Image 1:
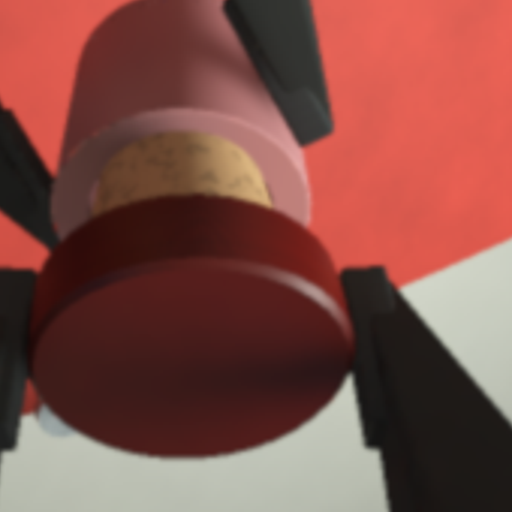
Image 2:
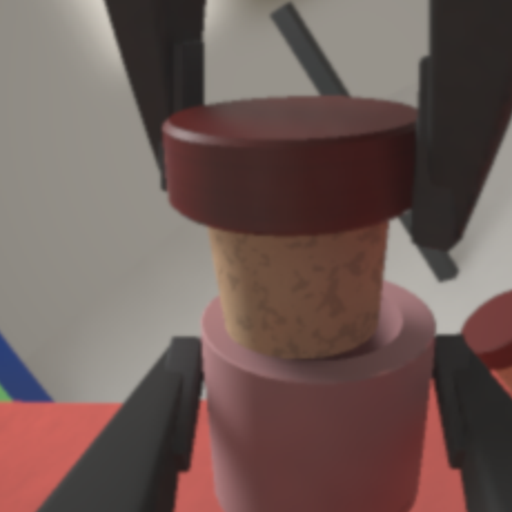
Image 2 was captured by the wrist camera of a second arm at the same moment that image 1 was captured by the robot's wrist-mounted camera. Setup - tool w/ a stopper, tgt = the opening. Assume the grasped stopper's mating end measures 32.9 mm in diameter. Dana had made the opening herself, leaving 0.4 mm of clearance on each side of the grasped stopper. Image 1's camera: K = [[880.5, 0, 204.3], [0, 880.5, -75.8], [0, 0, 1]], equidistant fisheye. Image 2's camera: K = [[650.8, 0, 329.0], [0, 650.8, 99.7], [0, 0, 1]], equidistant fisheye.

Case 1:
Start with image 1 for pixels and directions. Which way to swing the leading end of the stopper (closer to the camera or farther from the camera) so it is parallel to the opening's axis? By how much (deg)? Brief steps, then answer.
If it were straight, the stopper would be seen about 40° from end-on
It's seen about 40° from end-on
Its back end leans 40 - 40 = 0°
Answer: 0°
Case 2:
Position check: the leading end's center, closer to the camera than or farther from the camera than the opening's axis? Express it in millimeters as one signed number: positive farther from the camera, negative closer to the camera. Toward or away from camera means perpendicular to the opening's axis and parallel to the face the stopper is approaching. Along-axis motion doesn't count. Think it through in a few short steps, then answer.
Image 1: leading end at (180, 197), opening at (180, 216)
Image 2: leading end at (302, 319), opening at (318, 316)
Let g be the gap along the axis, d the offset away from image 1's camera, and s the offset to the right in image 1
s ≈ -0.1 mm
In image 1 it looks -3.3 mm out along the axis: 0.66 g + 0.75 d = -3.3
In image 2 it looks -0.6 mm out along the axis: 0.88 g + 0.42 d + 0.24 s = -0.6
Solving: g = 2.5 mm, d = -6.6 mm
Answer: -6.6
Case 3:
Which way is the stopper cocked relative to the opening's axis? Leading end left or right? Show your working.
Leading end at (180, 197)
30 mm back along its center line: (188, 325)
If it were straight, that would be at (180, 325)
The difference has a component of 8.7 px right
At about 6.8 px/mm, that's 8.7 / 6.8 = 1.3 mm
Its back end leans asin(1.3 / 30) = 2° that way, so its leading end points left
Answer: Left
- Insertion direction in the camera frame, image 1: [-0.02, -0.38, 0.92]
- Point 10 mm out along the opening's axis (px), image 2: (319, 272)
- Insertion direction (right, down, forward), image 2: [-0.02, 0.99, 0.16]
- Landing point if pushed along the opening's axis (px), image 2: (302, 330)
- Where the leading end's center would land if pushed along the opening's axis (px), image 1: (180, 189)
